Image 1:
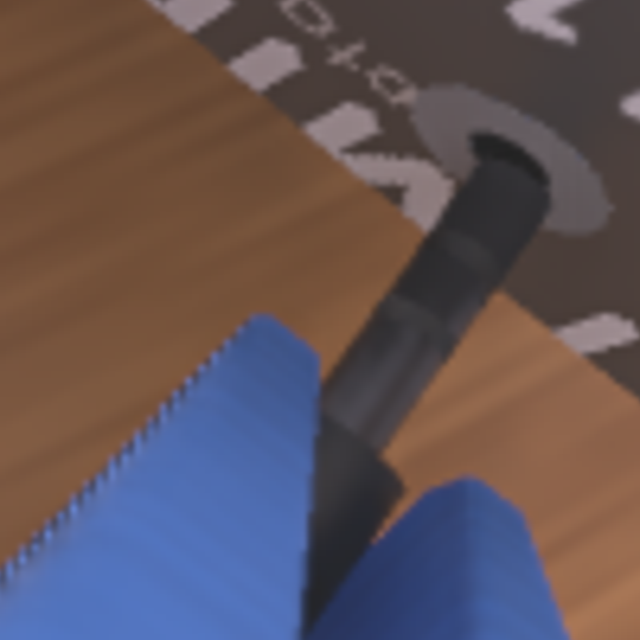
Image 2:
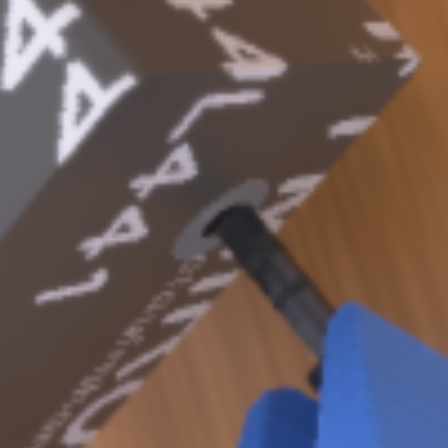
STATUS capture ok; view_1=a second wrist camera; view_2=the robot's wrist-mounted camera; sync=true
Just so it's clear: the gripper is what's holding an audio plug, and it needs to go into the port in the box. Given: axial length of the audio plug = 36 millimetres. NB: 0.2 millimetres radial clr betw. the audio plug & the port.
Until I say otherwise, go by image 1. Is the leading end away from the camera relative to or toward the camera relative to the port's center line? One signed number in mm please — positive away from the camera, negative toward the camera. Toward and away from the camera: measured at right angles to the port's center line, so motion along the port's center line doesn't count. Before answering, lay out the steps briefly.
Image 1: leading end at (521, 176), port at (509, 160)
Image 2: leading end at (229, 214), port at (221, 220)
Let g be the gap along the axis, d the offset away from image 1's camera, and s the offset to the right in image 1
s ≈ 0.7 mm
In image 1 it looks 0.3 mm out along the axis: 0.91 g + 0.41 d = 0.3
In image 2 it looks 0.8 mm across the axis (right is positive): 0.7 d + 0.71 s = 0.8
Solving: g = 0.1 mm, d = 0.4 mm
Final answer: 0.4
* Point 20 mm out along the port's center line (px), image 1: (231, 556)
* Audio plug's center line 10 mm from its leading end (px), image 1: (387, 368)
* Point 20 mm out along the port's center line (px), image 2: (383, 420)
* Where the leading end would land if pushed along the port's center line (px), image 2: (228, 213)
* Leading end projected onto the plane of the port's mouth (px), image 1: (523, 173)
